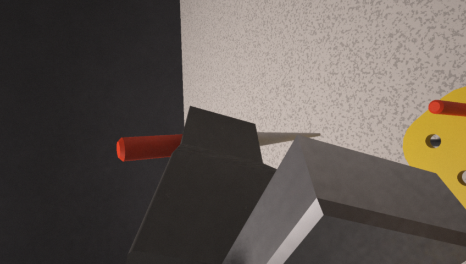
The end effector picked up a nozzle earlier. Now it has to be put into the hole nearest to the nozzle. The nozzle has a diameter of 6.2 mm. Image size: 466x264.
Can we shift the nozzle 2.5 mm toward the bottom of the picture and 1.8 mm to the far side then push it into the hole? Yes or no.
No. Swing the nozzle's tail end 3.7° toward the top of the picture and 4.6° to the far side, pivoting on its tip. Then make that move, and push it straight in.

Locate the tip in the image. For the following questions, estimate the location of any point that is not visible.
(319, 134)

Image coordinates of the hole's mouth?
(433, 141)

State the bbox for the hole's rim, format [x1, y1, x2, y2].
[425, 133, 441, 148]

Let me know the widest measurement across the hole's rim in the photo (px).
16 px

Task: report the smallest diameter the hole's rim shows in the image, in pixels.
14 px

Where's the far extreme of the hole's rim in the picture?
(425, 141)

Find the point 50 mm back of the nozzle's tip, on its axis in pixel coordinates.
(210, 142)

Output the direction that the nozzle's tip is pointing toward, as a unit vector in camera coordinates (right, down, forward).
[0.84, -0.05, 0.54]

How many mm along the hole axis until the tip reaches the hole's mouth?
86.7 mm

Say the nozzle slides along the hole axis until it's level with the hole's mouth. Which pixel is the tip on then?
(436, 136)
